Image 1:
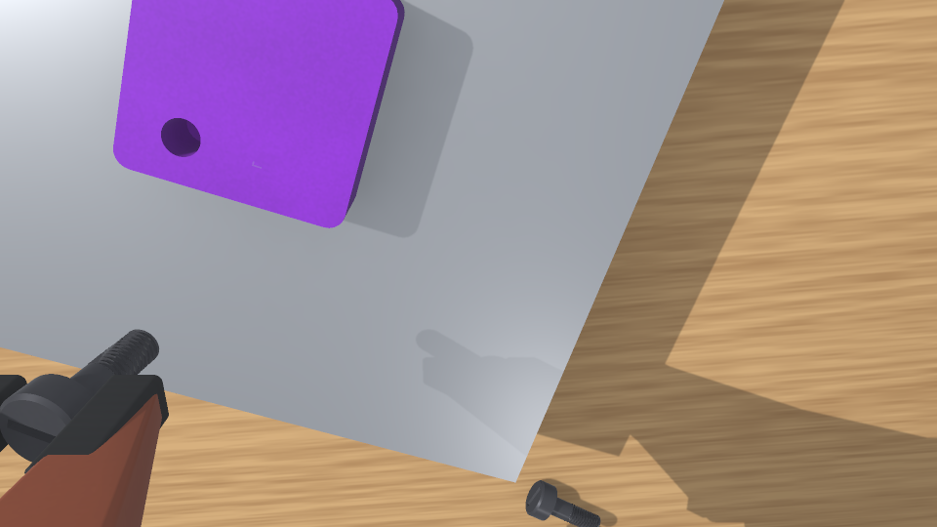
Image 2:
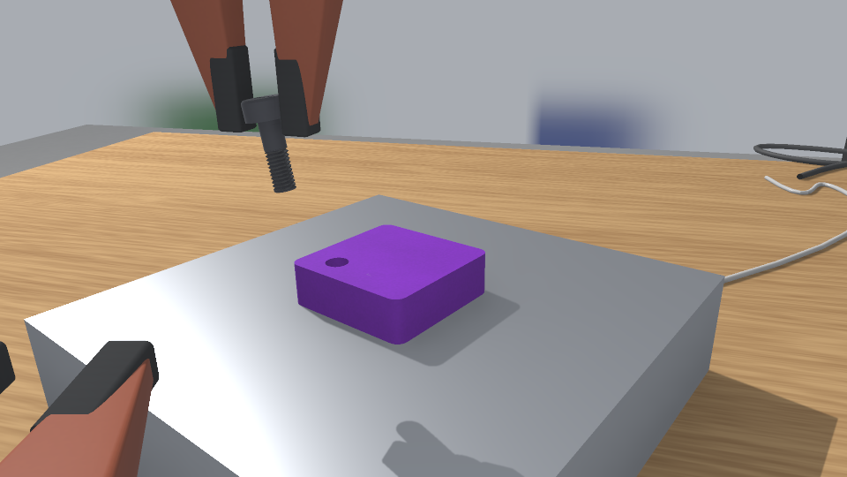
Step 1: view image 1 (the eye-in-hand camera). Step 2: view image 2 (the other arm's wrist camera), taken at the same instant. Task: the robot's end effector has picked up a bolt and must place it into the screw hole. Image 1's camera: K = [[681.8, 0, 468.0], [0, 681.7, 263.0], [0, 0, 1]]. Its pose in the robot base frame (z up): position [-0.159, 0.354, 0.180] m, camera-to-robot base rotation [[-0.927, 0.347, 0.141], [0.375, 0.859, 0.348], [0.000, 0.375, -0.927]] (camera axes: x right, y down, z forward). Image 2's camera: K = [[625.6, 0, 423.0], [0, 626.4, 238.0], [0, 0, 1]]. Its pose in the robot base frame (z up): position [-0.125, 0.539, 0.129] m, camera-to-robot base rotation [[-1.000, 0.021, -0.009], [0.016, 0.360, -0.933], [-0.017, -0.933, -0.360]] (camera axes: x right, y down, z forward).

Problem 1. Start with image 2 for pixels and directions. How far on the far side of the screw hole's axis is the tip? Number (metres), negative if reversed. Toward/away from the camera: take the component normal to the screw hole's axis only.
-0.0239
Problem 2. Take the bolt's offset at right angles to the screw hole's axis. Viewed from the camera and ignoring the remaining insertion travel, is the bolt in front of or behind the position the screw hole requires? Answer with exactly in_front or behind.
in_front
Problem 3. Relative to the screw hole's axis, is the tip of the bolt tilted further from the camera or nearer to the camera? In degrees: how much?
nearer, 4°
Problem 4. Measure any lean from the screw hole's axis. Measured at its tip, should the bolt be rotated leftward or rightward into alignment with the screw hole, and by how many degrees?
Leftward, 8°
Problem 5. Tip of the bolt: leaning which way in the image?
Right
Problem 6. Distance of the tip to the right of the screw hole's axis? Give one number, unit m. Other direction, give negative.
-0.0126
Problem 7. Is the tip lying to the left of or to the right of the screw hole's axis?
left
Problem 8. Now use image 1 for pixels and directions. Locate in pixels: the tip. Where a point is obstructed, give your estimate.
(143, 344)
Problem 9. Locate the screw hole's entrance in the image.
(180, 137)
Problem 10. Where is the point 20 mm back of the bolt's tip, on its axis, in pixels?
(55, 417)
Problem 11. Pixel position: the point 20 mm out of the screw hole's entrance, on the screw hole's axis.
(132, 163)
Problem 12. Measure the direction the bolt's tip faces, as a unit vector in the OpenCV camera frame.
[0.15, -0.38, 0.91]
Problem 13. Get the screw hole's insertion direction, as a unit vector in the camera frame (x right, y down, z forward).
[0.00, -0.38, 0.93]
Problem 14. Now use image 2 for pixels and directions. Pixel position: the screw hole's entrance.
(337, 262)
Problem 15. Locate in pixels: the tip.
(285, 189)
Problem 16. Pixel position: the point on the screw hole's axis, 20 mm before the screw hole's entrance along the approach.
(332, 201)
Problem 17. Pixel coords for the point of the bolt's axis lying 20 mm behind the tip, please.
(266, 111)
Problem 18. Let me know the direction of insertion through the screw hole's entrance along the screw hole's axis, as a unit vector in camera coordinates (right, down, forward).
[0.02, 0.93, 0.36]
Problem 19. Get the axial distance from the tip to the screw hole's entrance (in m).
0.0315 m
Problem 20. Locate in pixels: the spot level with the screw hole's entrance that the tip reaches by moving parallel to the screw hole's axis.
(296, 299)
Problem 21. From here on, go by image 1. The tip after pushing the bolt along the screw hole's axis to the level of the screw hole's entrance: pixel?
(211, 269)
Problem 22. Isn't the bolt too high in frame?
No
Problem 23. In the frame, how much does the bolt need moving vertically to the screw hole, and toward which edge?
27.0 mm, toward the top edge
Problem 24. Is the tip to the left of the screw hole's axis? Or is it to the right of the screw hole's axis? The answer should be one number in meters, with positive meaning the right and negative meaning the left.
0.0020
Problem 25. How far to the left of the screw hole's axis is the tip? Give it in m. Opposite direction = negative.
-0.0020
